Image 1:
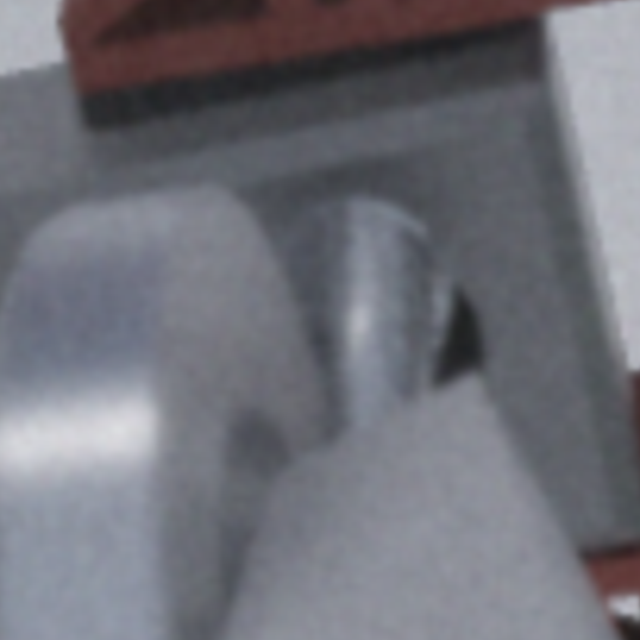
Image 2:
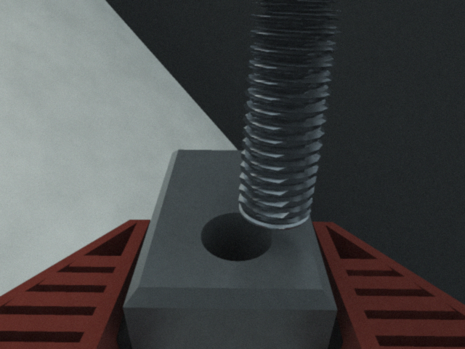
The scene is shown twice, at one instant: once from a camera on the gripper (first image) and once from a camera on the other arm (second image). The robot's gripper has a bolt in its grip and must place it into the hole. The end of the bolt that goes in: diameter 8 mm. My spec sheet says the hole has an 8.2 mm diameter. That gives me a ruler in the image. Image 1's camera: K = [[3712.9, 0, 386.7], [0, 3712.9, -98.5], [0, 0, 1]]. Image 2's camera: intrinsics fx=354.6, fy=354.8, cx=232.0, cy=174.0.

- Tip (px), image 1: [355, 288]
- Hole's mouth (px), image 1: [384, 350]
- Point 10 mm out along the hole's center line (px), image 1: [380, 444]
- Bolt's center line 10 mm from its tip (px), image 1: [323, 377]
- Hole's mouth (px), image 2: [236, 234]
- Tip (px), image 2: [273, 211]
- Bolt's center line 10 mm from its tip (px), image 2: [283, 123]
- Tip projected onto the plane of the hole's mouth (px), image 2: [271, 234]
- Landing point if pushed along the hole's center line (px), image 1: [357, 261]

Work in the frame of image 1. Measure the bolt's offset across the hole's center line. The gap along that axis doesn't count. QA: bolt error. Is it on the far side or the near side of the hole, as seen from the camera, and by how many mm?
Near side, 3.8 mm

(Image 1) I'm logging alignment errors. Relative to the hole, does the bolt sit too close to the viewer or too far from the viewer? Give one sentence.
It sits too close to the viewer.

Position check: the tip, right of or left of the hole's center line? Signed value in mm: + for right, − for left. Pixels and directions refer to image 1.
-1.3

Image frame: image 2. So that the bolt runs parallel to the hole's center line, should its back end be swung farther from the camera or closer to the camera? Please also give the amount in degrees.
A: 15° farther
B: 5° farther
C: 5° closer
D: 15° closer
C
